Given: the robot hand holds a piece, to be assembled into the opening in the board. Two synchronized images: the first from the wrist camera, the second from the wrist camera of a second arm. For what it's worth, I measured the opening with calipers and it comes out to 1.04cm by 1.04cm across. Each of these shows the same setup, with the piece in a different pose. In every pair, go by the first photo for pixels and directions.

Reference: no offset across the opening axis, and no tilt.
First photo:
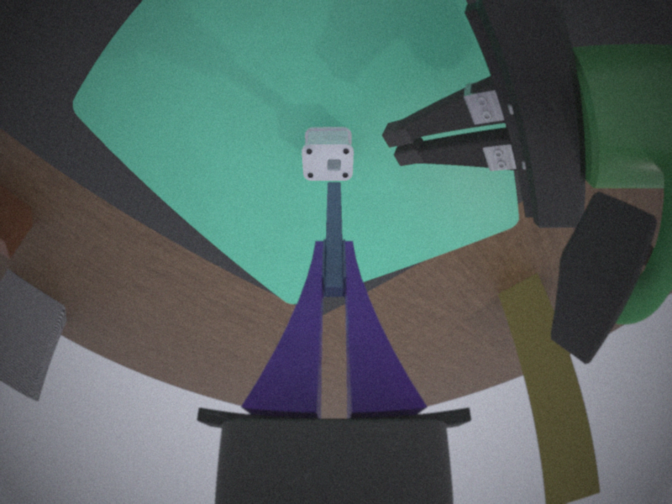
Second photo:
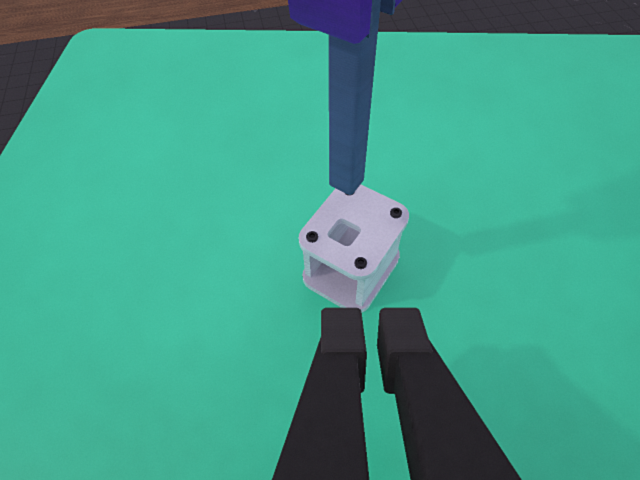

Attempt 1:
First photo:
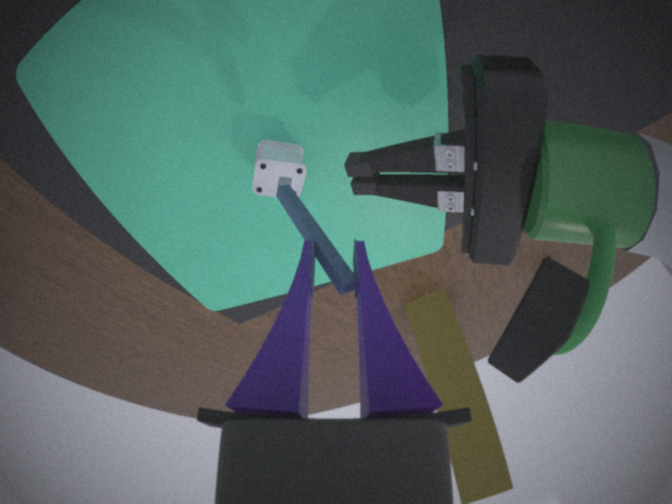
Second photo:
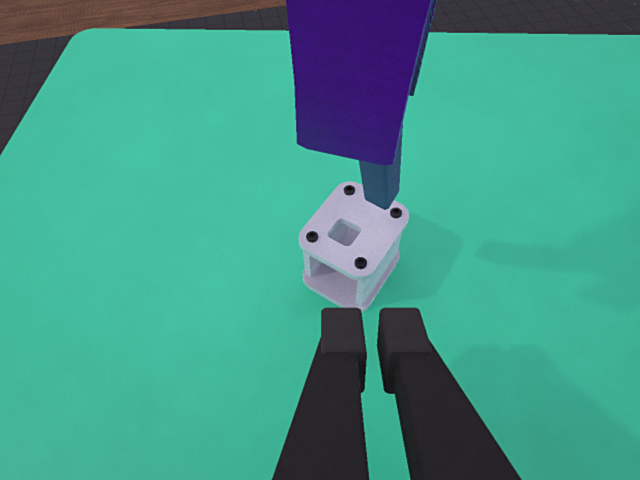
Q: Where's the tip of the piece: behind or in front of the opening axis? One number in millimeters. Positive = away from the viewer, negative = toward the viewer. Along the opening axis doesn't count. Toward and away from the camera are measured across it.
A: -11.8
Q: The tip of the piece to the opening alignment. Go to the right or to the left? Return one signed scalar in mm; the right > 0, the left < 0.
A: 1.5
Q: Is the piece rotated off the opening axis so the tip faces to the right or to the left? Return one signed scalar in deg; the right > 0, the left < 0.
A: -20
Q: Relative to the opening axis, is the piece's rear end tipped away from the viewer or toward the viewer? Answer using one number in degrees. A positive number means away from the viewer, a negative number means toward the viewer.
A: 1
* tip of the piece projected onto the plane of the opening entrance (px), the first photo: (282, 169)
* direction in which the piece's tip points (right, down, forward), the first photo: [-0.49, -0.68, 0.54]

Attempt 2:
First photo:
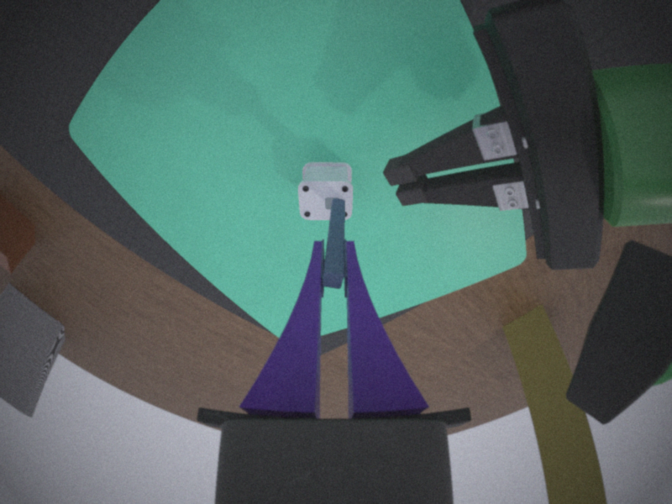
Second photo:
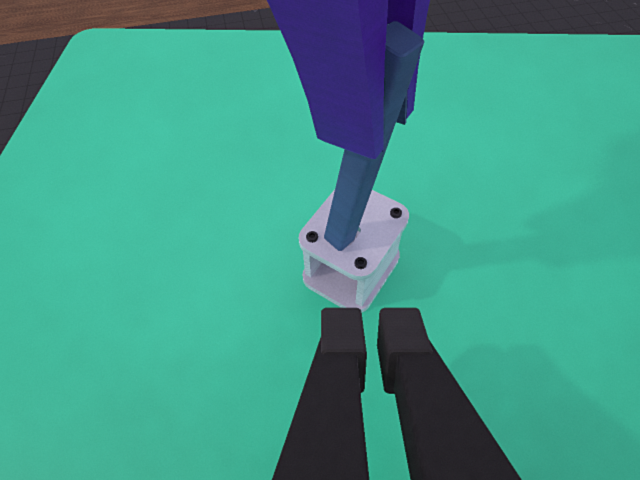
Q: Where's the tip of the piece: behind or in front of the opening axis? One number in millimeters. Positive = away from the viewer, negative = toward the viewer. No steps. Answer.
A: -0.3
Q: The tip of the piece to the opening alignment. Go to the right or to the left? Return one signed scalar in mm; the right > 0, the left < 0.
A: -4.1
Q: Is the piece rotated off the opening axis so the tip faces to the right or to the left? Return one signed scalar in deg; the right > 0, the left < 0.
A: 1
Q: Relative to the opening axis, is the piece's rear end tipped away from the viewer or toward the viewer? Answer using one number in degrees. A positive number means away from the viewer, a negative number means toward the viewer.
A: -8
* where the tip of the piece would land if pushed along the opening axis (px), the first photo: (338, 203)
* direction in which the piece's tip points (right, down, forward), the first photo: [0.04, -0.56, 0.83]

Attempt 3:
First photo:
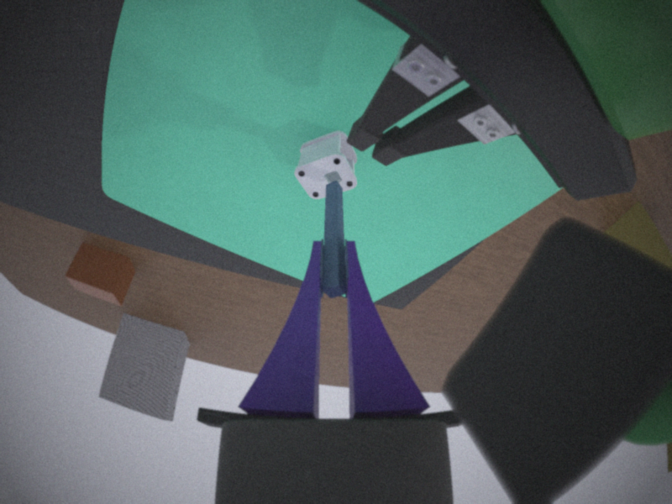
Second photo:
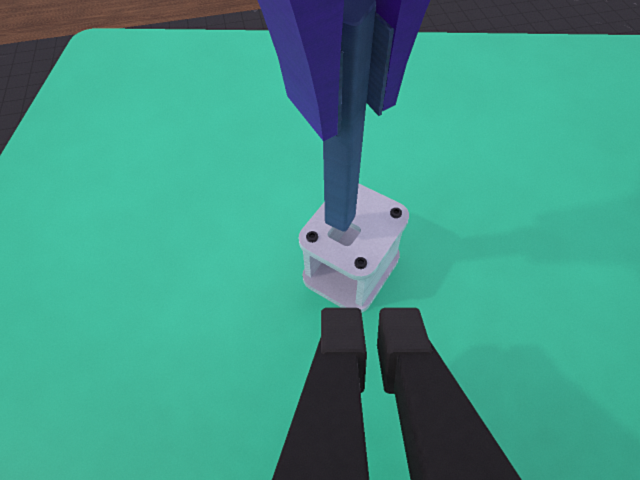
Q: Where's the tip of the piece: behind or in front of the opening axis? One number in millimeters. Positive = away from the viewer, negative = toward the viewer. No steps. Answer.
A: 1.1
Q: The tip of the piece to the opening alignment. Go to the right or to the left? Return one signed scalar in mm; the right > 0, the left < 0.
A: -1.3
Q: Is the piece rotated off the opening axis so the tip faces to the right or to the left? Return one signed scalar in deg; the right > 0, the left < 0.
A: -3
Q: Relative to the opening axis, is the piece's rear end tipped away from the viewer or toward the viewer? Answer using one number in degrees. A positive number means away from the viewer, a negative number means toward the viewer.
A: -5
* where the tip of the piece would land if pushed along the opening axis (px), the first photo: (334, 179)
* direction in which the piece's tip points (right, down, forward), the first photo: [0.00, -0.75, 0.67]

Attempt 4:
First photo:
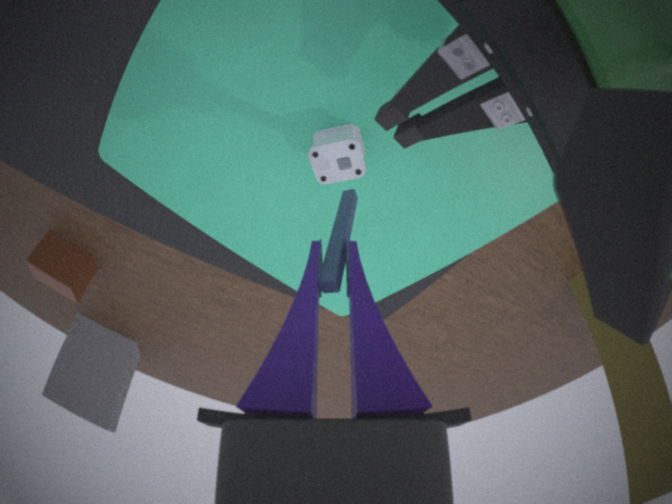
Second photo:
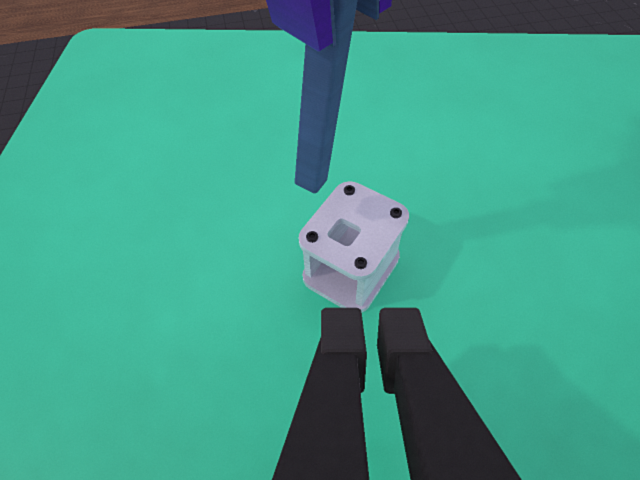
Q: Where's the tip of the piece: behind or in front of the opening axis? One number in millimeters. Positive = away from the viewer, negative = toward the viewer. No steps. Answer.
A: 11.9
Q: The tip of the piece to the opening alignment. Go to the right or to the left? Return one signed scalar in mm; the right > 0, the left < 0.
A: -5.5
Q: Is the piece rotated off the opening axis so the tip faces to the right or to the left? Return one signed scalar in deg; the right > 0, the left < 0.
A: 6
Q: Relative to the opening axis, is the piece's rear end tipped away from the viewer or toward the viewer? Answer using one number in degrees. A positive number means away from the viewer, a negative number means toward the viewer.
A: -4
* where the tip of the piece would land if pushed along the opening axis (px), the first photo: (350, 177)
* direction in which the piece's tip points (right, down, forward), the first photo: [0.16, -0.66, 0.73]

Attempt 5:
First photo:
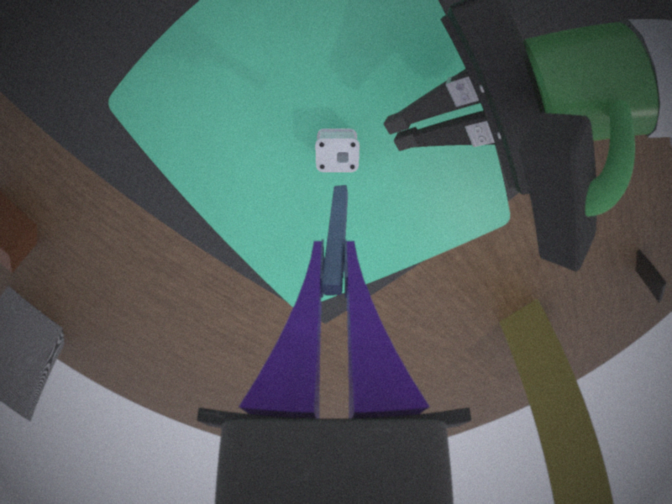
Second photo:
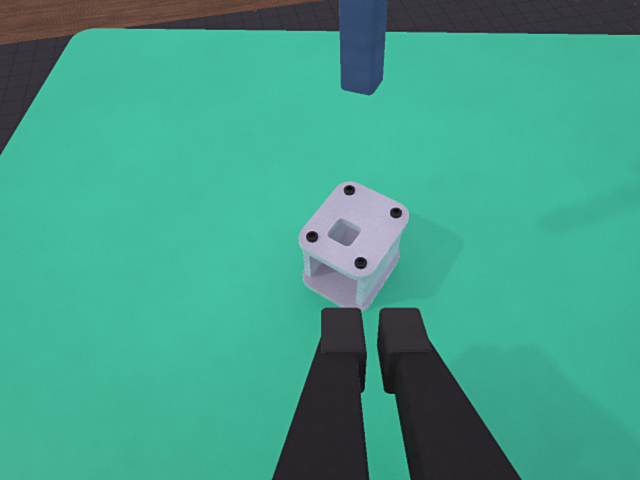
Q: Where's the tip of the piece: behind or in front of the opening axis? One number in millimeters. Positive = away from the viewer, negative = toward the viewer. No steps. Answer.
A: -1.8
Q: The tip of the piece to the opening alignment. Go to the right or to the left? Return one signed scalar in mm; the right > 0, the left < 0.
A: 2.8
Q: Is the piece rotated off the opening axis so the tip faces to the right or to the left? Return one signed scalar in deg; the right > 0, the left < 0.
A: 4
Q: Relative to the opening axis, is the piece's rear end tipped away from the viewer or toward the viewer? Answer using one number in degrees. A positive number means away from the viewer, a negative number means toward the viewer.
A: 5
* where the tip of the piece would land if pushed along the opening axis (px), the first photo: (339, 155)
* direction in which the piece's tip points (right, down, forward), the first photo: [0.07, -0.71, 0.70]
